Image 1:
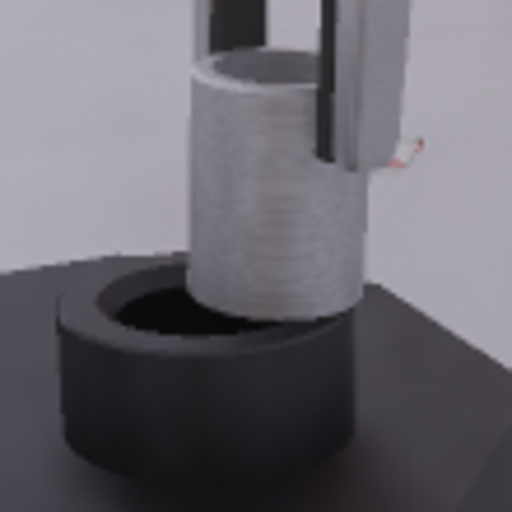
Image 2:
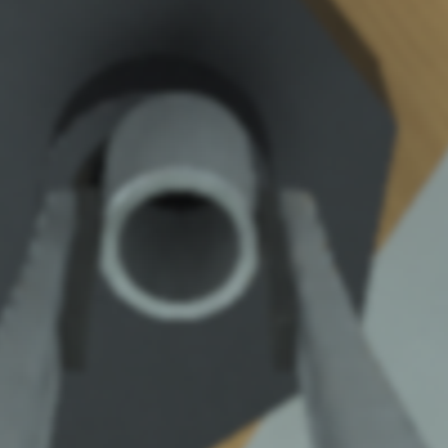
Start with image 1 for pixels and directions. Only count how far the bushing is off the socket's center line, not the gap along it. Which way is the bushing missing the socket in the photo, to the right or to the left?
It's missing it to the right.
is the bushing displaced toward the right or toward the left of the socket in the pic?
toward the right
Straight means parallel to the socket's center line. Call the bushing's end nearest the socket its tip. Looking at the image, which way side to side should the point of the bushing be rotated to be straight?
Right
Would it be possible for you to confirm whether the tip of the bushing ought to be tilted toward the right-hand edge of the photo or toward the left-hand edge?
It ought to be tilted toward the right-hand edge.
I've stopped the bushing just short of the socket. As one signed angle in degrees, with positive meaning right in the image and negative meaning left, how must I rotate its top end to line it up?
-3°
